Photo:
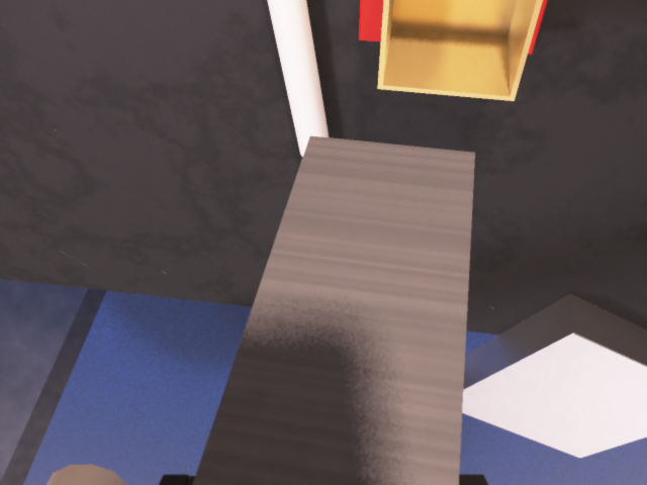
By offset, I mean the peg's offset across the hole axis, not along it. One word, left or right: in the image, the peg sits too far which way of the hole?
left
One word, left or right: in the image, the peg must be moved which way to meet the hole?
right
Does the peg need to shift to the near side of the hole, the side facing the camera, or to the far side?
near
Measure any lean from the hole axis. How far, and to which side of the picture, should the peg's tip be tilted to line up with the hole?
2° to the left
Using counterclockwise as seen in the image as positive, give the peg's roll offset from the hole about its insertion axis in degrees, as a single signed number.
2
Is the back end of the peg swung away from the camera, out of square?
No
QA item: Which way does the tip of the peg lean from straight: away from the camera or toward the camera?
The tip leans 5° away from the camera.
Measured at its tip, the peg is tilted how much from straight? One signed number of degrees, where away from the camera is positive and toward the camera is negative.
+5°
